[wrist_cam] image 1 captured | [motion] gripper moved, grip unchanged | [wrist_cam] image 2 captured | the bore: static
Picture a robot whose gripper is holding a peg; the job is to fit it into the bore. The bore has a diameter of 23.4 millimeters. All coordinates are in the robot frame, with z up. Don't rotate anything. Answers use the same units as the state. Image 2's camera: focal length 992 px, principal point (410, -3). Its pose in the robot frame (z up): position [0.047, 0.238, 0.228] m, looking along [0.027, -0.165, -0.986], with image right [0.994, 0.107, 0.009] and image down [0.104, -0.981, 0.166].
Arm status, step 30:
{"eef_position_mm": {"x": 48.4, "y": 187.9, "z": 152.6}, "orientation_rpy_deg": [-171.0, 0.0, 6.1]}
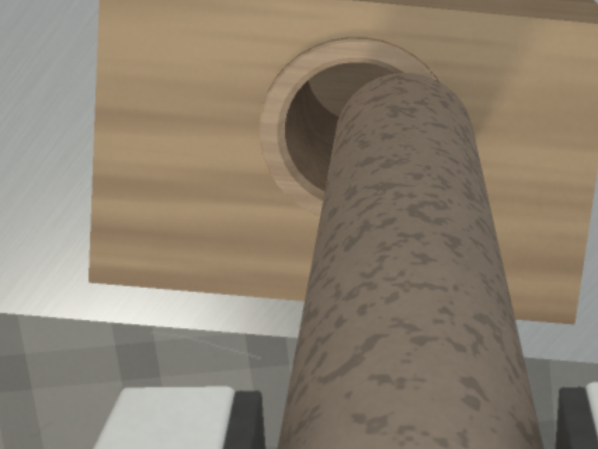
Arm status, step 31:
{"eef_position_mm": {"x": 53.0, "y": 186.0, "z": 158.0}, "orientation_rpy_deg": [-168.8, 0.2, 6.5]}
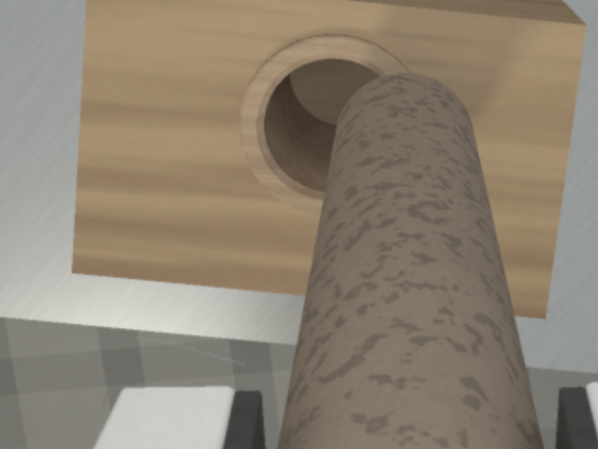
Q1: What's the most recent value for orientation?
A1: [-168.8, 0.2, 6.5]
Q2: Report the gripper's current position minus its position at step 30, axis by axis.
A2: {"x": 4.6, "y": -1.9, "z": 5.4}
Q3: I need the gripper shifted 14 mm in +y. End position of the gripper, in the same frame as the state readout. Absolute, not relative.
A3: {"x": 53.0, "y": 200.0, "z": 158.0}
